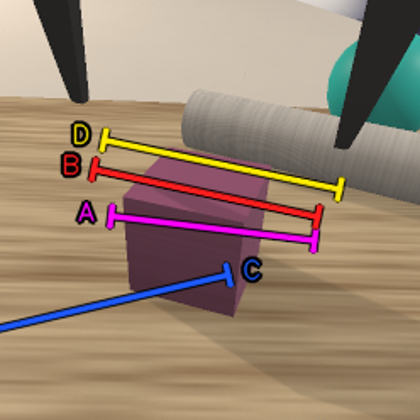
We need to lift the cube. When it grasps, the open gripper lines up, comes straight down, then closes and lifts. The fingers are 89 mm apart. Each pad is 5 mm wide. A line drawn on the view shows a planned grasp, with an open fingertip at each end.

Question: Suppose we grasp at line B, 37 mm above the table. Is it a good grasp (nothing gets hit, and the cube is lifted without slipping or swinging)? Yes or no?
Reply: Yes
